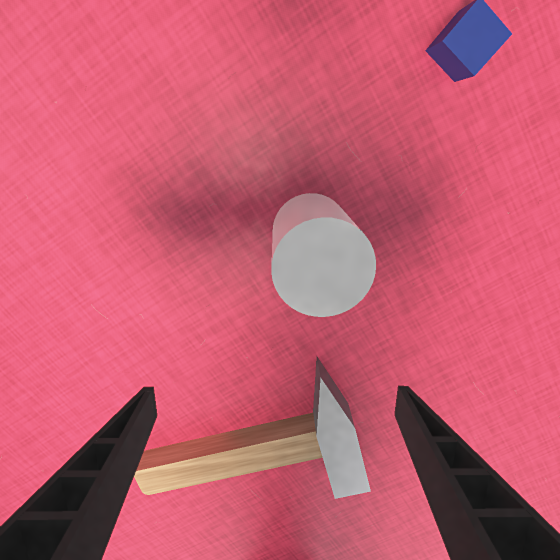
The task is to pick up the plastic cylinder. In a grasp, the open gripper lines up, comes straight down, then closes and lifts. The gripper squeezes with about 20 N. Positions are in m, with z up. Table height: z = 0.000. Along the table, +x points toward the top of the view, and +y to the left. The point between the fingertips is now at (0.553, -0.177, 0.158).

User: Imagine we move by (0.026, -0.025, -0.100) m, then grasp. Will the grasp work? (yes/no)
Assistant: yes

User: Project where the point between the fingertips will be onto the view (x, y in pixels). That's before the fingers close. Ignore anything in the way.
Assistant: (318, 259)

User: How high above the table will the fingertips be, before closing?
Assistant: 0.058 m

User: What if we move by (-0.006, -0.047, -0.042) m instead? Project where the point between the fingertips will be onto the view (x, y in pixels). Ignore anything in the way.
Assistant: (371, 356)

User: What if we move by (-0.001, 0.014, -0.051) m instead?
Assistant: (248, 338)
